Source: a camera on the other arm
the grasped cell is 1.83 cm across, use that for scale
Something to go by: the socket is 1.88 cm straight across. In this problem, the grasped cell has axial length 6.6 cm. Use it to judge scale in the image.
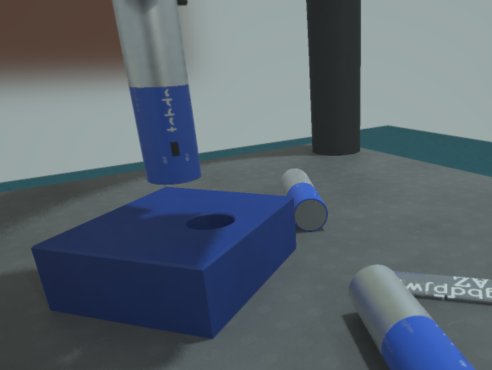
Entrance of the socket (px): (210, 220)
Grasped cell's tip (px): (174, 178)
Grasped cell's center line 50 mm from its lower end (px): (147, 17)
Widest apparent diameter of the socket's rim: 49 px
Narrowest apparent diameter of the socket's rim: 16 px
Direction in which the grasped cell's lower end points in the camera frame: [0.02, 0.91, 0.41]
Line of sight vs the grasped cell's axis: 76.3°
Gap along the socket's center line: 20.2 mm
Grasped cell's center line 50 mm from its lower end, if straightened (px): (149, 17)
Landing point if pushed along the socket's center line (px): (183, 232)
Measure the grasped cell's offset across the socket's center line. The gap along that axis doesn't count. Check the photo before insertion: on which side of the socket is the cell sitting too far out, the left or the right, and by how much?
The left, 10.3 mm
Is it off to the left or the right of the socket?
left
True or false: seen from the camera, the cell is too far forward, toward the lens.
True
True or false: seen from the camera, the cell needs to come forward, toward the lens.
False
